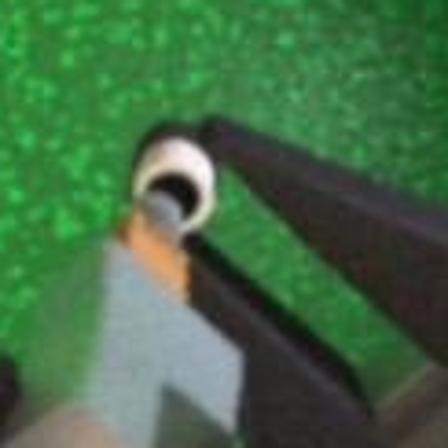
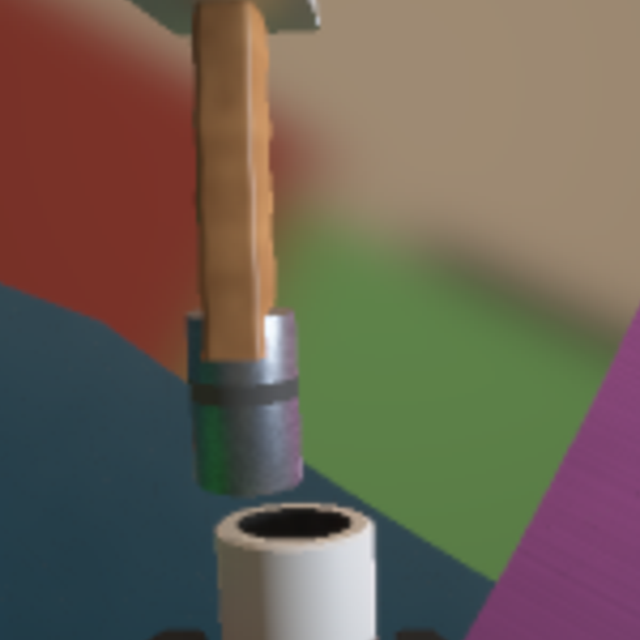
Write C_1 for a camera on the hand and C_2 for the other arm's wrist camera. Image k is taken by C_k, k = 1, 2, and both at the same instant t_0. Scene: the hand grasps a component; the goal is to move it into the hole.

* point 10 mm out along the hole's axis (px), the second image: [289, 407]
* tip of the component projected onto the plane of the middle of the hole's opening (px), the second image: [251, 521]
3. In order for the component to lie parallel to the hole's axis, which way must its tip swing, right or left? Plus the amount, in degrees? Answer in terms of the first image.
1° right
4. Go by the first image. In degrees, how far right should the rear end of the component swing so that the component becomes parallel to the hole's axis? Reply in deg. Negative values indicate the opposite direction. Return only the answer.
-1
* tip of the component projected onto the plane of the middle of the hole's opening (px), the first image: [153, 209]
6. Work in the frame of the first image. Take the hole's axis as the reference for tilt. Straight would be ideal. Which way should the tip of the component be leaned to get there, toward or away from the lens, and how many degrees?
Away from the lens, 2°
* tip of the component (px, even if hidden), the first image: [152, 216]
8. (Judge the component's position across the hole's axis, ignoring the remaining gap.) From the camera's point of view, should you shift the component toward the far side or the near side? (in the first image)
The near side
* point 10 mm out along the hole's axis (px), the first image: [170, 218]
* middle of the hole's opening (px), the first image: [172, 198]
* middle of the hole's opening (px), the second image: [294, 523]
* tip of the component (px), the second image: [249, 481]
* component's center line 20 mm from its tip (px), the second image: [237, 245]
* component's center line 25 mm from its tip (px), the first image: [145, 283]
